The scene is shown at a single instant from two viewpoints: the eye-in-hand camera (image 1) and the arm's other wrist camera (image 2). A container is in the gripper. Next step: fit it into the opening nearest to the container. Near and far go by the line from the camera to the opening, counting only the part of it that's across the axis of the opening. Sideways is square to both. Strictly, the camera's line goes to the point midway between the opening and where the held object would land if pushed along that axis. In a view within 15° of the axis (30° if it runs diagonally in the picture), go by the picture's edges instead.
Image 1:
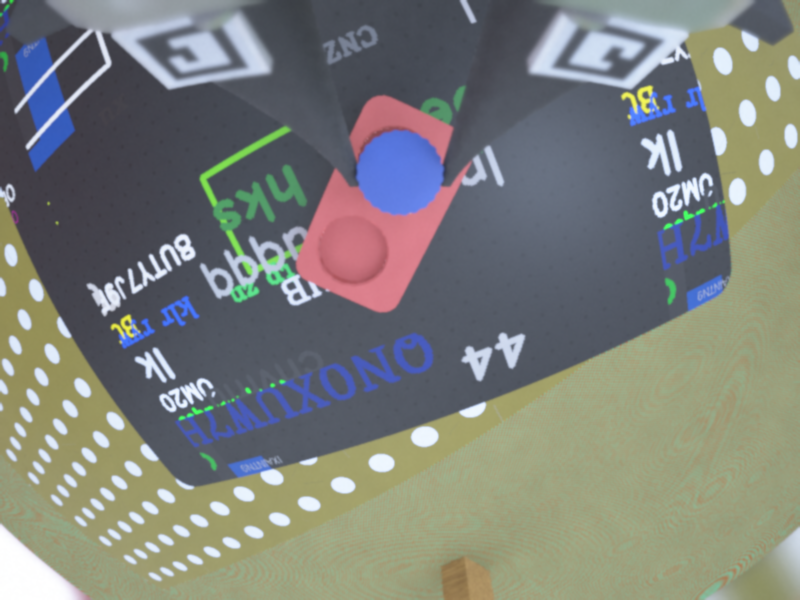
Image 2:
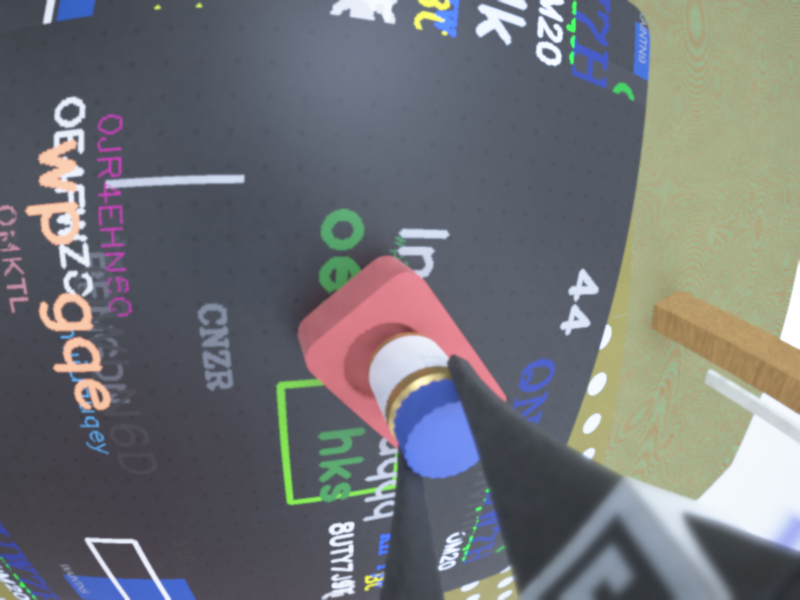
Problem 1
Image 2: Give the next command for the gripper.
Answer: Swing the container's back end 3° right and 5° farther from the camera, pivoting on its leading end. Move the container 4.9 mm left and 3.0 mm closer to the camera. Then slide it straight in.
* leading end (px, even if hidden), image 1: x=399, y=176
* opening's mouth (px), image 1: x=393, y=163
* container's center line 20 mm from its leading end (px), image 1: x=399, y=174
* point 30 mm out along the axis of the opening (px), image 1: x=392, y=167
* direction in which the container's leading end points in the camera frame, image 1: [0.00, -0.28, 0.96]
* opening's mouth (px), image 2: x=385, y=363
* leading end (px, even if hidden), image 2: x=404, y=365
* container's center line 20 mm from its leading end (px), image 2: x=421, y=393
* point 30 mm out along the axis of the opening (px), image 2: x=417, y=409
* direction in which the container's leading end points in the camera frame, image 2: [-0.27, -0.31, 0.91]
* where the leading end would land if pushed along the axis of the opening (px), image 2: x=400, y=361
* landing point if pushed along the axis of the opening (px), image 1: x=399, y=175
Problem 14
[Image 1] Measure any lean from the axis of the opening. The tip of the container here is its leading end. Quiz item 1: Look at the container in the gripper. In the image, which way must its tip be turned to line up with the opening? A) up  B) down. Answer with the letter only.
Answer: A
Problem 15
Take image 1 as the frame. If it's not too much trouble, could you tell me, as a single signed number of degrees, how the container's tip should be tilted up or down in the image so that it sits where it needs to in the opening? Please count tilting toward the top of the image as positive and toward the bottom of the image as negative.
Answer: +5°
